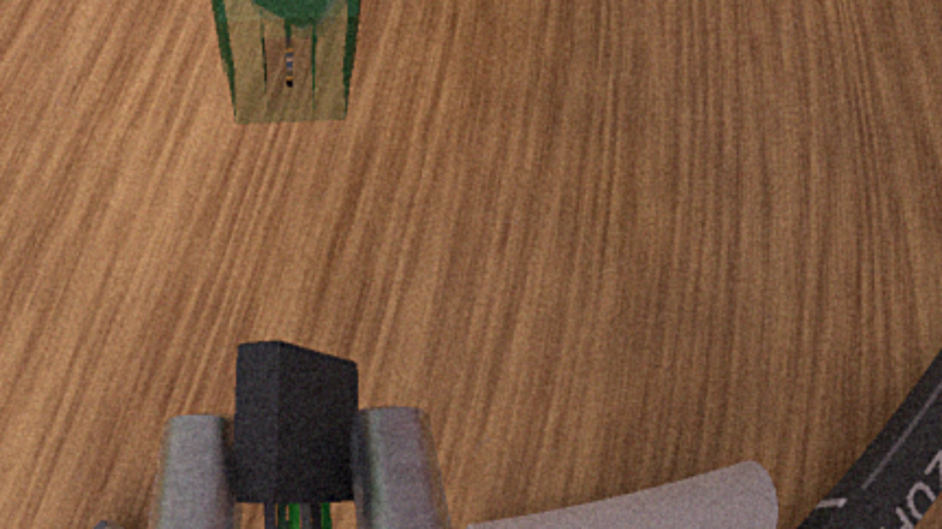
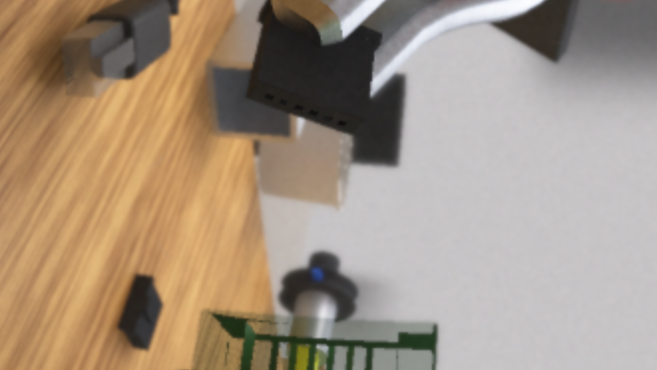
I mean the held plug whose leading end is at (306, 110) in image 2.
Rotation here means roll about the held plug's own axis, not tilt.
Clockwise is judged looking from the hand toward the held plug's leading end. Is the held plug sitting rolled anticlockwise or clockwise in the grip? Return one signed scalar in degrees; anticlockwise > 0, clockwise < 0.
31

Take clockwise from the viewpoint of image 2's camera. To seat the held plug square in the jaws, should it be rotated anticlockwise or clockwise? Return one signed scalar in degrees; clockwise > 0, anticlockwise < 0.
-31

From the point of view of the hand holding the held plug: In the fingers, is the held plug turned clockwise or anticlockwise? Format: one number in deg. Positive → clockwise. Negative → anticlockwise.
-31
